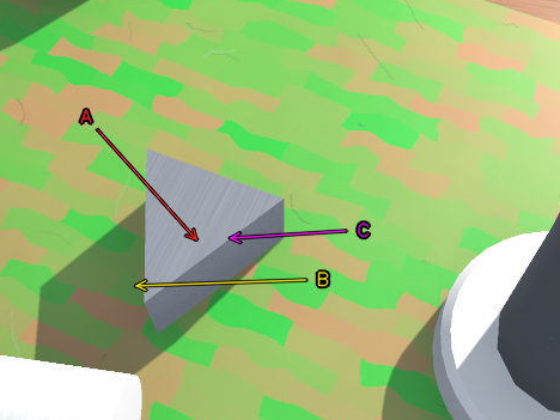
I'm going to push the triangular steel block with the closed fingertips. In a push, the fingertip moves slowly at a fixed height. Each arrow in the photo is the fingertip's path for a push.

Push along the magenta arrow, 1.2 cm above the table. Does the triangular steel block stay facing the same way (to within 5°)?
No
